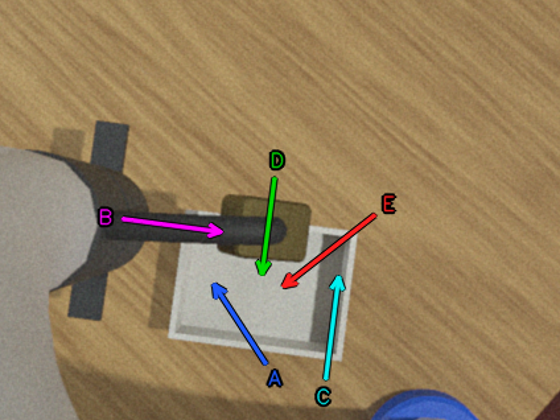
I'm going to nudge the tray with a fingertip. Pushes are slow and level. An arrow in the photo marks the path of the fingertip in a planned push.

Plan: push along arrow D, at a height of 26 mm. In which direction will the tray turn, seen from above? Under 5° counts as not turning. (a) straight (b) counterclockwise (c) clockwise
a
